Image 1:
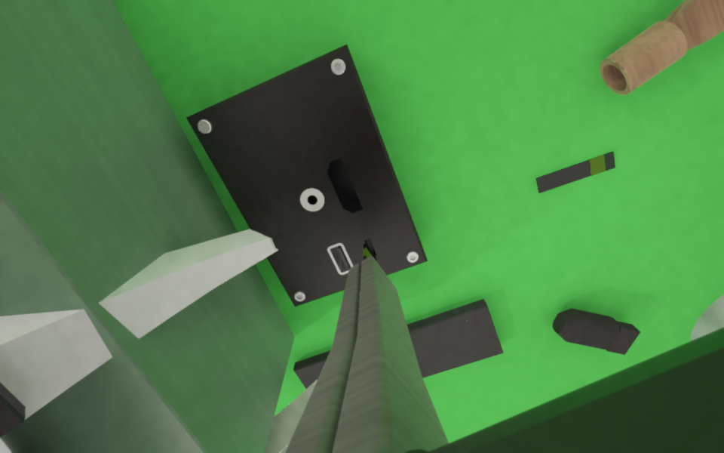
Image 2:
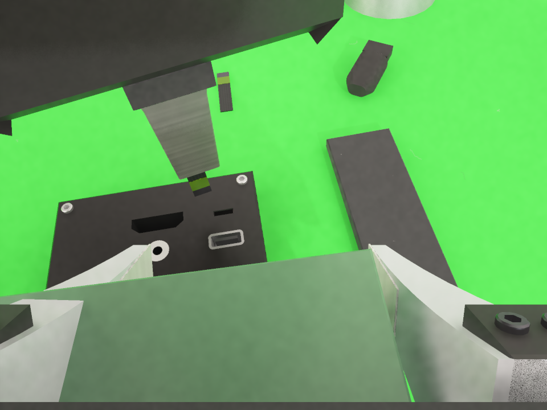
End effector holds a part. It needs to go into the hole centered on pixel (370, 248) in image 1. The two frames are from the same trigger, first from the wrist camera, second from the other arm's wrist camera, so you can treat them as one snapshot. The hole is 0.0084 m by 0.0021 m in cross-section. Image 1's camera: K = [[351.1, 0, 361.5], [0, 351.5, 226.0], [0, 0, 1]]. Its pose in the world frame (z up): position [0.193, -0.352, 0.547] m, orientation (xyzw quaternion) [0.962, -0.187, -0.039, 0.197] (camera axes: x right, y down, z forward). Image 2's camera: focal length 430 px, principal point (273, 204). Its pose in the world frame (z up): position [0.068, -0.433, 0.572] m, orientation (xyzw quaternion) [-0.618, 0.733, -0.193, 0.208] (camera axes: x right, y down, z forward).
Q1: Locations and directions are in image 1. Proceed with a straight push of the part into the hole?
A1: Not yet. Turn the part 12° clockwise, as seen from its tail end. Move the part 6.2 mm further from the camera. Then push it straight in.
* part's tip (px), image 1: (370, 250)
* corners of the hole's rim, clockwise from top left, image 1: (364, 241), (369, 239), (376, 255), (371, 257)
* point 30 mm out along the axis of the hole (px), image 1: (372, 287)
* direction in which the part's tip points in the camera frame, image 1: [0.02, -0.39, 0.92]
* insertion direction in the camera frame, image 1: [0.00, -0.39, 0.92]
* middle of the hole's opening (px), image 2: (223, 212)
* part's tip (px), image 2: (203, 192)
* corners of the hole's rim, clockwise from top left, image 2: (213, 211), (232, 208), (232, 212), (214, 215)
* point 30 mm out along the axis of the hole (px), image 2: (210, 170)
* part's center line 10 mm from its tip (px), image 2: (197, 178)
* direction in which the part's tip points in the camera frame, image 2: [0.08, 0.53, 0.85]
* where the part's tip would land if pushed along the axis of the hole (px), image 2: (209, 210)
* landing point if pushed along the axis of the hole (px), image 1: (369, 235)
